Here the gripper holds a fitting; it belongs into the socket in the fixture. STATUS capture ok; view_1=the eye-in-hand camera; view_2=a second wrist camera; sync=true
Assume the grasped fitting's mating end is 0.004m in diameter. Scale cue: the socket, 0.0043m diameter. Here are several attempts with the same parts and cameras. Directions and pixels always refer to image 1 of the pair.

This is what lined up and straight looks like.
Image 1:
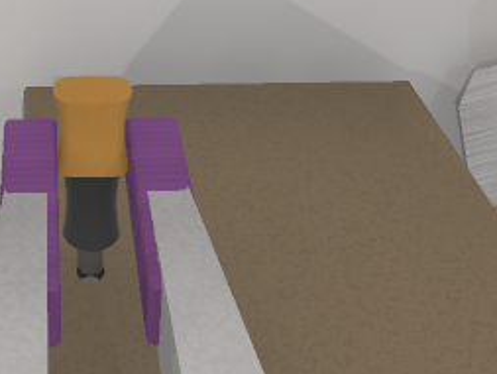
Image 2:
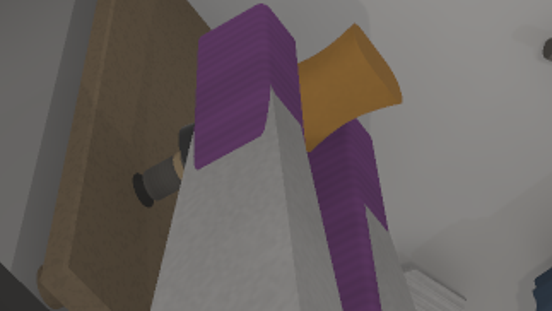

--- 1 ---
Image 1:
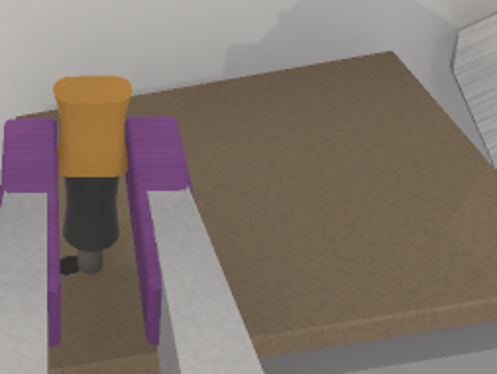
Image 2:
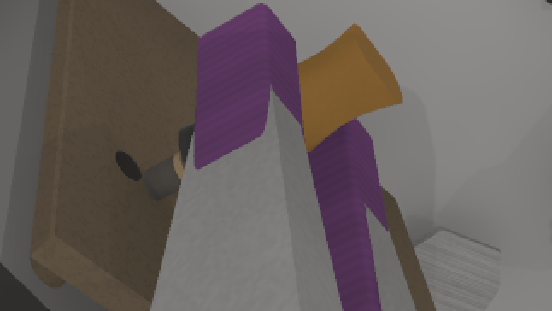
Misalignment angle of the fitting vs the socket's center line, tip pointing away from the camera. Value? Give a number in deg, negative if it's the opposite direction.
8
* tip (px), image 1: (90, 265)
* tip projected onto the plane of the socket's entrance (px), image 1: (91, 268)

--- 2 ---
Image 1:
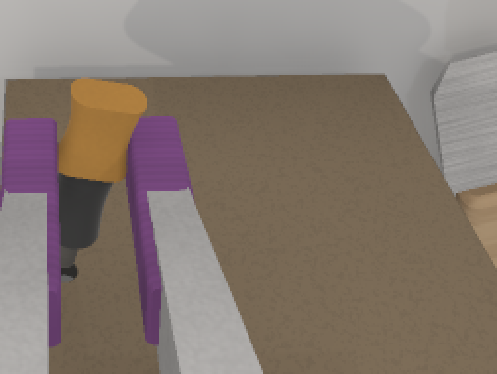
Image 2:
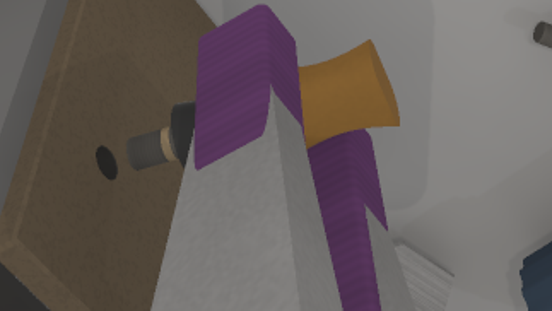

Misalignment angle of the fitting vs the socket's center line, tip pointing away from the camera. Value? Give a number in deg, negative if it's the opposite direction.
0
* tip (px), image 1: (62, 258)
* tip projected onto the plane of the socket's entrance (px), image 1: (62, 278)
